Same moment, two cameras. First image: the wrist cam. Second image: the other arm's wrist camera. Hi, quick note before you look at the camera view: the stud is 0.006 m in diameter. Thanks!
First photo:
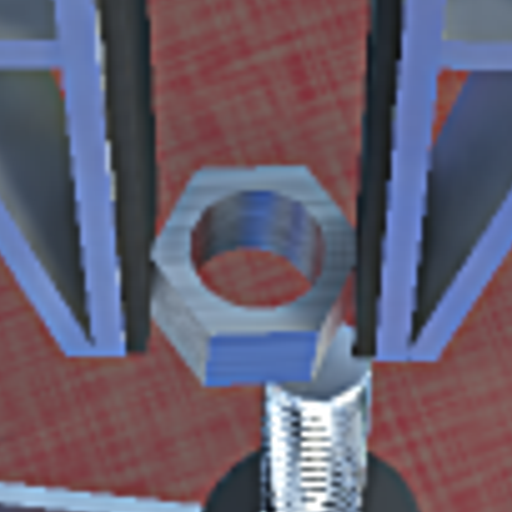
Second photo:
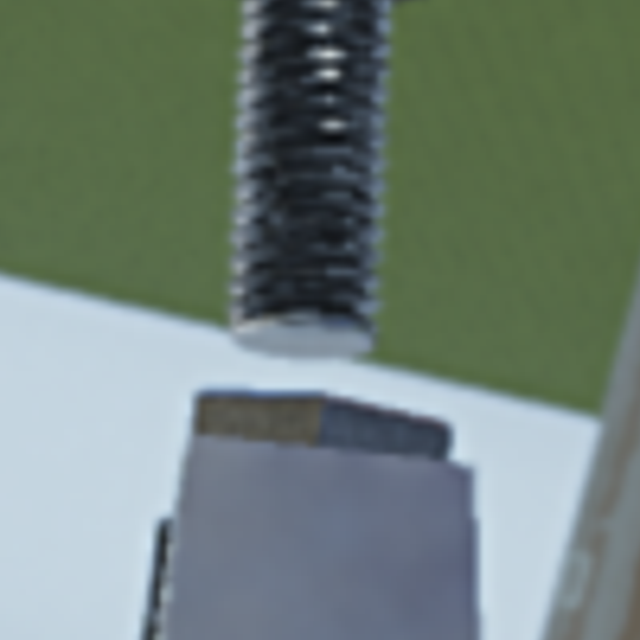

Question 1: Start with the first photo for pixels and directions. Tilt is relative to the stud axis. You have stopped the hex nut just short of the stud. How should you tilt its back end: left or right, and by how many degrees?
Left, 4°
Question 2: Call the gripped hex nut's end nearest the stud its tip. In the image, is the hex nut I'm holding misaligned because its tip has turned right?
No
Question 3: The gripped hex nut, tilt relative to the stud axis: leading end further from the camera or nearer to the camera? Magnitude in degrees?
Further, 5 degrees
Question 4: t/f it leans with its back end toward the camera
true
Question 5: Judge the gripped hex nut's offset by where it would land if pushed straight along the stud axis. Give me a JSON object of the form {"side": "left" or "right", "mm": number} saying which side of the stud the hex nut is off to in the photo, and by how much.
{"side": "left", "mm": 4}
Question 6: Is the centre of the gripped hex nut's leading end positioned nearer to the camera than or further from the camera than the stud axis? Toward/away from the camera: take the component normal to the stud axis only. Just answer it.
Further
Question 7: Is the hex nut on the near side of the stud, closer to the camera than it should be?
No
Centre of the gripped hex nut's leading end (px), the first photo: (249, 306)
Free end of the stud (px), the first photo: (318, 360)
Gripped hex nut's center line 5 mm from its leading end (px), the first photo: (257, 250)
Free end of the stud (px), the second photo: (301, 343)
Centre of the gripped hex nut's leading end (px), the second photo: (326, 414)
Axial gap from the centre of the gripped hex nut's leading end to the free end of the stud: 4 mm
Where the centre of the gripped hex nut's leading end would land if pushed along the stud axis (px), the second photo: (330, 321)
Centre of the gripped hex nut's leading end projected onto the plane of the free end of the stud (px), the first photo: (249, 348)
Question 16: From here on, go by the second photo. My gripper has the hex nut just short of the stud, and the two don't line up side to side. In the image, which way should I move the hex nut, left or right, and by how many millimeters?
Left, 1 mm
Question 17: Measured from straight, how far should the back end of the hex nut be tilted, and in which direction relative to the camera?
4°, toward the camera
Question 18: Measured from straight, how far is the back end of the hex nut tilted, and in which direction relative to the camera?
4°, away from the camera
